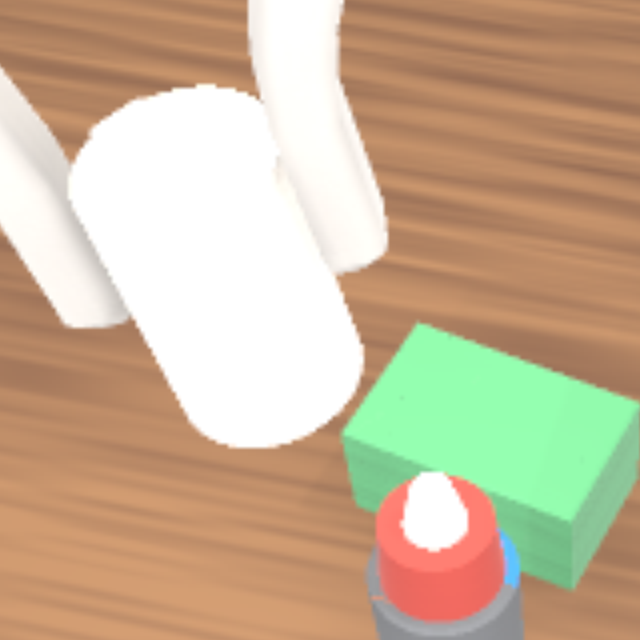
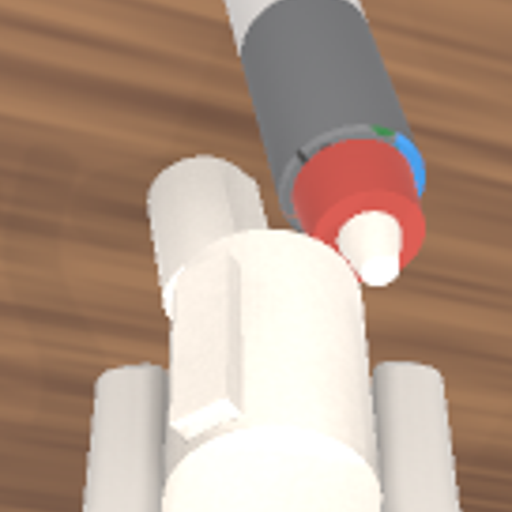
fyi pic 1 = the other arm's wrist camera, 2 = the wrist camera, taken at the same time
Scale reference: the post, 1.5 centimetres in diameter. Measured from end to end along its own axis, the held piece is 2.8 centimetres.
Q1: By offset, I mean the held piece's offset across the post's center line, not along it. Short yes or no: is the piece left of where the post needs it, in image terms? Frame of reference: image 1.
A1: Yes
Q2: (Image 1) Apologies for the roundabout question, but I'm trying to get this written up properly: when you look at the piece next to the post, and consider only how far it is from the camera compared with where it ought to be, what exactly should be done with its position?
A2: Move it closer to the camera
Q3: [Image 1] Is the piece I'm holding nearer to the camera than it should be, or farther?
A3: It's farther than it should be.
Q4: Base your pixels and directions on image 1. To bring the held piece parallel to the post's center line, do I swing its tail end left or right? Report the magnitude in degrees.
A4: 8° right
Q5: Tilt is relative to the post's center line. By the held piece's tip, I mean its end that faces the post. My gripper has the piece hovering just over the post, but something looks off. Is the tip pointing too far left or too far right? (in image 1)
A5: Too far right.
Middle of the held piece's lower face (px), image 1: [272, 376]
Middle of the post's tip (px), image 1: [430, 488]
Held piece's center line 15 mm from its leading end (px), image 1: [224, 271]
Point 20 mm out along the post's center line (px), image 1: [413, 364]
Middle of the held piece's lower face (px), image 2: [266, 303]
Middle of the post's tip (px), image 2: [380, 270]
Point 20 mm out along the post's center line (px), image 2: [421, 393]
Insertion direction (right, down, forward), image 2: [-0.16, -0.60, 0.78]
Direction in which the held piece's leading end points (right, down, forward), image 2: [-0.02, -0.58, 0.81]
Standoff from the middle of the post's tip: 12.1 mm
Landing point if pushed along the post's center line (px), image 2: [249, 231]
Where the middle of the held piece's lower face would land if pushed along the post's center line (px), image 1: [291, 448]
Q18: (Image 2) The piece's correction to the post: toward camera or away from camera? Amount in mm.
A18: Away from camera, 10.9 mm.
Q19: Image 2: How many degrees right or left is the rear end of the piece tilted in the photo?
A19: 7° left.
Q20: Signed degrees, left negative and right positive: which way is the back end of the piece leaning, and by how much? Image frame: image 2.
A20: -7°
